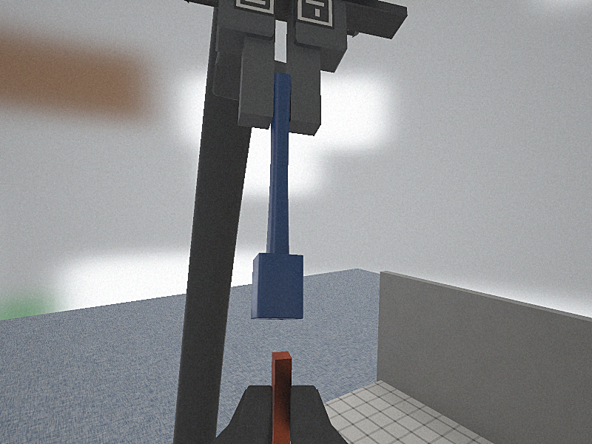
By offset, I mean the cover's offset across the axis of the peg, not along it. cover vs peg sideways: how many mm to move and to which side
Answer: 2.1 mm, right
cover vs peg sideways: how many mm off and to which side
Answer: 2.1 mm, left
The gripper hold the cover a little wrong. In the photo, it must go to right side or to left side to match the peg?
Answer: Right side
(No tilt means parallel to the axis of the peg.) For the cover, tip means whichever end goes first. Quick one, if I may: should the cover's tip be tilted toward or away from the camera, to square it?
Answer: Away
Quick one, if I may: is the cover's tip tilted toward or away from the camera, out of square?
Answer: Toward
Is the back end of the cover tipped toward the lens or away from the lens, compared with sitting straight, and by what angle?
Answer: Away from the lens, 20.9°
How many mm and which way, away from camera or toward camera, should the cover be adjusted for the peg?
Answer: 3.2 mm toward the camera.
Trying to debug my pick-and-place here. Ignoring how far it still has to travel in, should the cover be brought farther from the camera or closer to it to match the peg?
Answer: Closer
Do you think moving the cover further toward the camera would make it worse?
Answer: No
